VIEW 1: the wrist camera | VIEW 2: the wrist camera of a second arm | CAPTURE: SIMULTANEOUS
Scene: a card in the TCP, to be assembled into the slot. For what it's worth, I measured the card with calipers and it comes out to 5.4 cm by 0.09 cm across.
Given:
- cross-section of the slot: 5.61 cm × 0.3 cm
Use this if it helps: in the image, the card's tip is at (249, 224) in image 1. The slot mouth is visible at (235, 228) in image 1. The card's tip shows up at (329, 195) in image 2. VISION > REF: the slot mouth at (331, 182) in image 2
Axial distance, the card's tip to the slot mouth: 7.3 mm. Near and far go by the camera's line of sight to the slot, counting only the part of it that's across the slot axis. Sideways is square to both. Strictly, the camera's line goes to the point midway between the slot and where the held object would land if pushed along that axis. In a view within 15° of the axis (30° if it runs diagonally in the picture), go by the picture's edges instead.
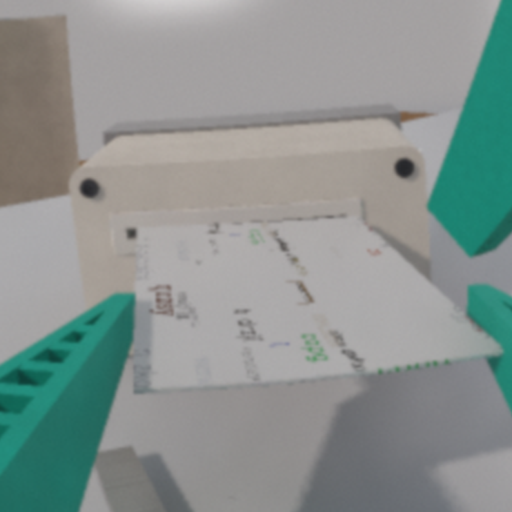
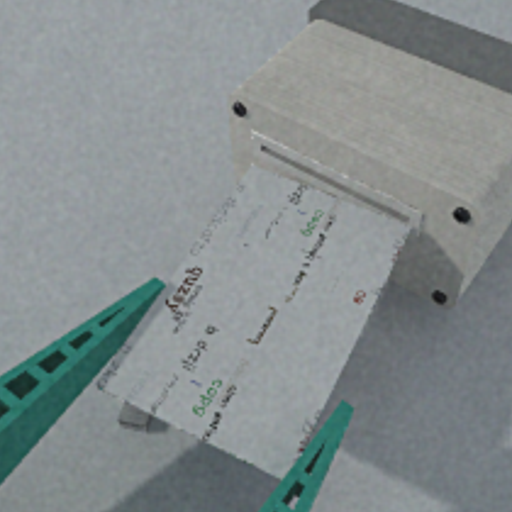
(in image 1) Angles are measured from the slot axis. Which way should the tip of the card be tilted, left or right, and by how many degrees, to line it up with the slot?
Right, 9 degrees

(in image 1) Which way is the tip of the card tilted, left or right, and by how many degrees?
Left, 9 degrees

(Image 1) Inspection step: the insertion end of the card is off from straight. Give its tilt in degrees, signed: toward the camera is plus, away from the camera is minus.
-2°

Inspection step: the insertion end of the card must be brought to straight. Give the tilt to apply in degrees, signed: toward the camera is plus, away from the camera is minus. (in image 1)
2°

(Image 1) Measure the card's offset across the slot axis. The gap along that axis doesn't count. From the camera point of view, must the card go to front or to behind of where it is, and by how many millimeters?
To behind, 4 mm

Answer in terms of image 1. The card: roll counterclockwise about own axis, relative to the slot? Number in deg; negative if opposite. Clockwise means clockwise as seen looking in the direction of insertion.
-3
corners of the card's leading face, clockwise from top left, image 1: (142, 226), (352, 216), (352, 219), (143, 230)
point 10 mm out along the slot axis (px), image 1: (233, 240)
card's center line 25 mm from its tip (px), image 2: (294, 253)
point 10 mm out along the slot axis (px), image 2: (314, 201)
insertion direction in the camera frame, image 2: [0.58, -0.64, 0.49]
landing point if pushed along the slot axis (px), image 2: (342, 181)
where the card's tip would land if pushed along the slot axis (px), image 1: (250, 216)
